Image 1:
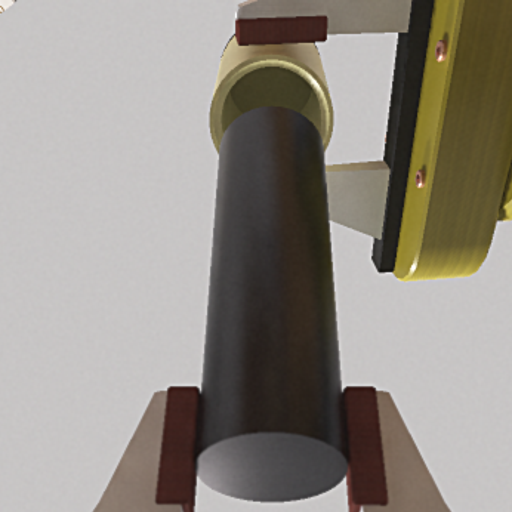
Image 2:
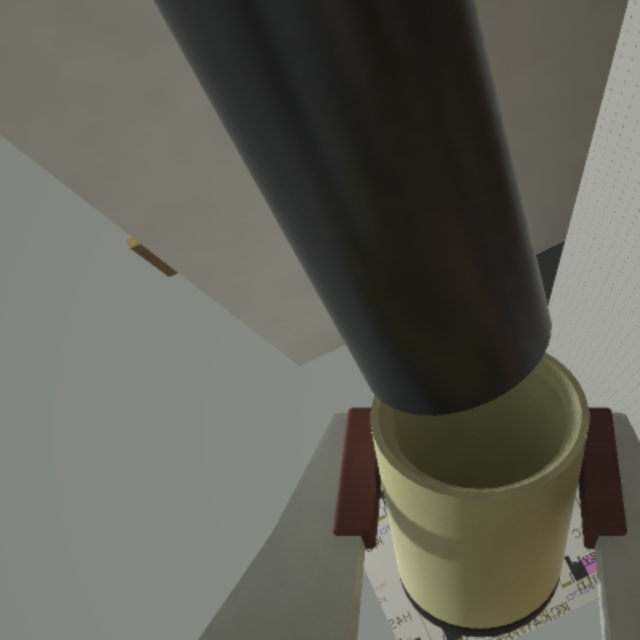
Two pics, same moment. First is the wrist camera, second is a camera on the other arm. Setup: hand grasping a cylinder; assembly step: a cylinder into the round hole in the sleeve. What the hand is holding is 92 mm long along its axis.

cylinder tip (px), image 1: (271, 155)
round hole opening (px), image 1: (271, 123)
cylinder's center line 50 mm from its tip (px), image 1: (271, 296)
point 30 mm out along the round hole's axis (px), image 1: (271, 165)
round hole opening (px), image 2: (479, 409)
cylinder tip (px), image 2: (455, 341)
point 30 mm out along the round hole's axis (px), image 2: (479, 246)
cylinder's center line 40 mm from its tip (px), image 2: (339, 44)
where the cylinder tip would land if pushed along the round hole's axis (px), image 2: (458, 409)
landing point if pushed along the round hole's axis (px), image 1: (271, 136)
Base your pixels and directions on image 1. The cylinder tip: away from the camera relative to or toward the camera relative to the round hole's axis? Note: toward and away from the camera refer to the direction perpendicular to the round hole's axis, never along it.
away
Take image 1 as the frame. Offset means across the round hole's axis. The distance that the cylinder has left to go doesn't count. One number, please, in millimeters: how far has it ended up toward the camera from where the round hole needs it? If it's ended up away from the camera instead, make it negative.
-3.4 mm
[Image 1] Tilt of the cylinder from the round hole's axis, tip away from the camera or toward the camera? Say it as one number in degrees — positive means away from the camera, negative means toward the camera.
-15
